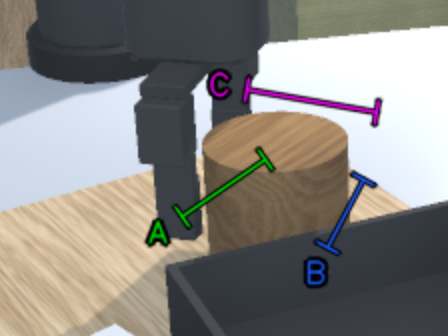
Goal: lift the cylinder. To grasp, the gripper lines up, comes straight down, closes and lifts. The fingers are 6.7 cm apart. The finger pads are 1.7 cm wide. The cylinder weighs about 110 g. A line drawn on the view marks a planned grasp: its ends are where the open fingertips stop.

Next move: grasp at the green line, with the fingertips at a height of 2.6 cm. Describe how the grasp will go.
It slips out as the fingers close.
